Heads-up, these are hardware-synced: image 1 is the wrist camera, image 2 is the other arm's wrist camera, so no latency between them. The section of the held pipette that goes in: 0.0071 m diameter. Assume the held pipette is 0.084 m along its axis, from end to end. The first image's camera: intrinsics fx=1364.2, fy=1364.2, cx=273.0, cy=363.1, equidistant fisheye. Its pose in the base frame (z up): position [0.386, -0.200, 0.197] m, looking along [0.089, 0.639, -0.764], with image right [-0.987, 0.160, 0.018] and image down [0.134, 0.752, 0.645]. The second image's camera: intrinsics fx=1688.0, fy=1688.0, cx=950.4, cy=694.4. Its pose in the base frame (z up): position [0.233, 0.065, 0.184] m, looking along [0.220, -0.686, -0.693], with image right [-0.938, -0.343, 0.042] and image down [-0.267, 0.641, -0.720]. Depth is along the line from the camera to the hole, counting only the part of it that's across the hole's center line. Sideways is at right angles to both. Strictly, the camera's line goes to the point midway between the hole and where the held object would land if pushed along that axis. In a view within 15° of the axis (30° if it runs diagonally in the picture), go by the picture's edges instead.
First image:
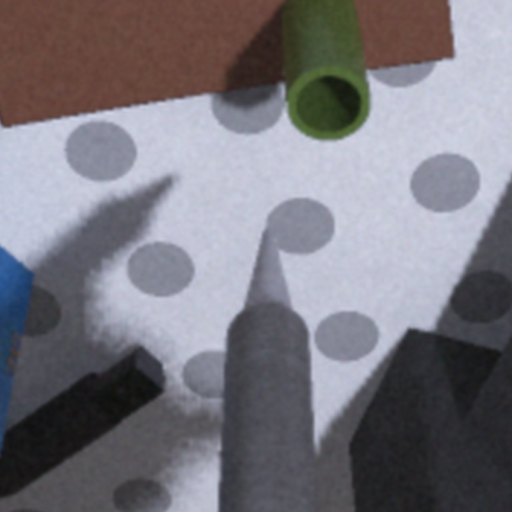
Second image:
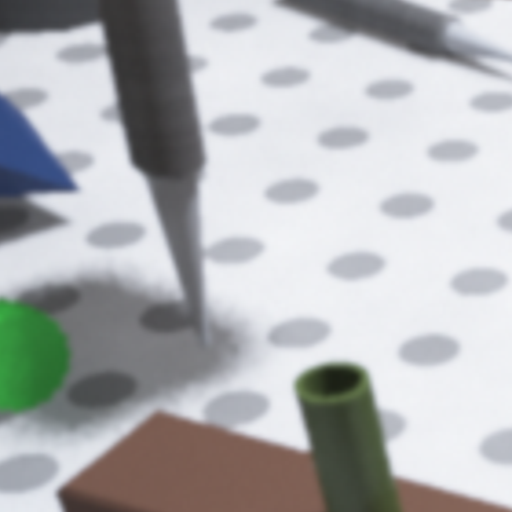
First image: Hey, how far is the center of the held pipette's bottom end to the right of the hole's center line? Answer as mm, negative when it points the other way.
-9

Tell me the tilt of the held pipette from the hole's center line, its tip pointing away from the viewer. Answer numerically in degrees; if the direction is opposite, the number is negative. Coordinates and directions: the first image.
7

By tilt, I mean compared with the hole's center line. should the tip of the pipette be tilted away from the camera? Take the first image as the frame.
no

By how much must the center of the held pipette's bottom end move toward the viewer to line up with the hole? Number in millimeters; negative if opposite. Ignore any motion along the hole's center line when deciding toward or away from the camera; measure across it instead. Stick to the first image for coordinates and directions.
13

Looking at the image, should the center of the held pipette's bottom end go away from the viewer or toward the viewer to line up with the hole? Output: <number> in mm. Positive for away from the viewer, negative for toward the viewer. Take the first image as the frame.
-13
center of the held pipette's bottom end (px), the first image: (268, 232)
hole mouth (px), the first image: (328, 104)
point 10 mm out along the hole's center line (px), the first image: (332, 142)
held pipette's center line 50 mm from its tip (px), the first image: (267, 460)
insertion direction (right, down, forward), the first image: [-0.02, -0.65, 0.76]
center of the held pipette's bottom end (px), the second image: (204, 344)
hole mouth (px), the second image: (332, 381)
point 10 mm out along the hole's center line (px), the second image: (317, 323)
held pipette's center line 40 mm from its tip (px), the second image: (149, 60)
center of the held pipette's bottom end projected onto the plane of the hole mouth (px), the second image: (223, 406)
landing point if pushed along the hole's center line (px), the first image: (266, 189)
